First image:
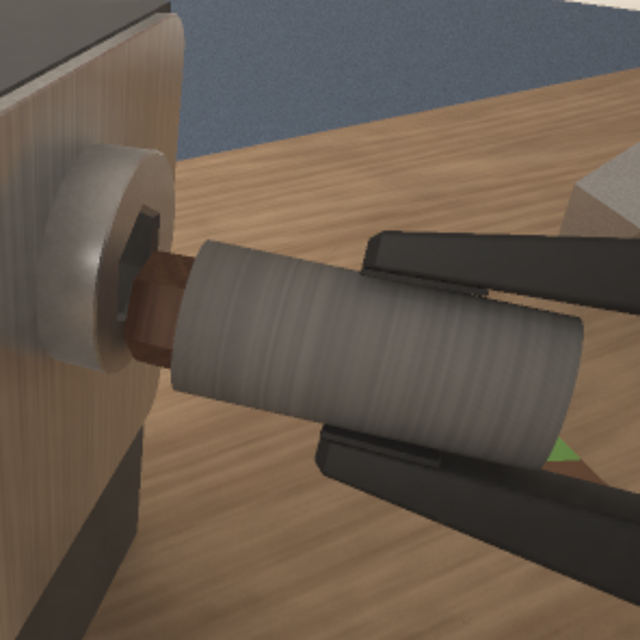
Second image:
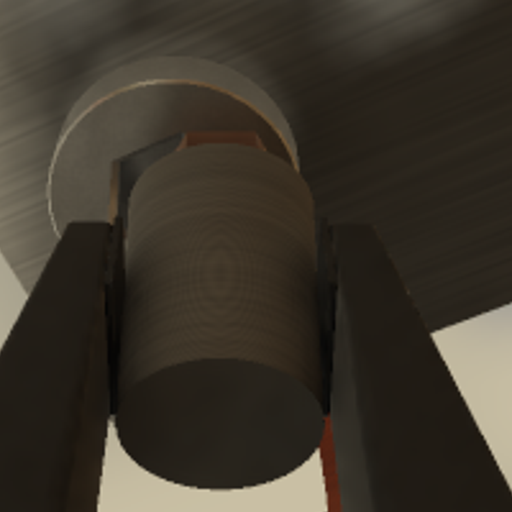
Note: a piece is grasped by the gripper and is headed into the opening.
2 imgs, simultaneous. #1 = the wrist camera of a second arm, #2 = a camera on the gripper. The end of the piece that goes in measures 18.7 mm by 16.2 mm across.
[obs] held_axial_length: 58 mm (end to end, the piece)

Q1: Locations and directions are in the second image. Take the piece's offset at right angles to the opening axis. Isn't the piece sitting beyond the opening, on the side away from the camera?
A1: No

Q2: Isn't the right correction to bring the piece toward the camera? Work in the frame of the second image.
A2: No

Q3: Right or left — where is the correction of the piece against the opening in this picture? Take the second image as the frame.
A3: Left

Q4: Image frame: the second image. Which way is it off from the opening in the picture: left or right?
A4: Right
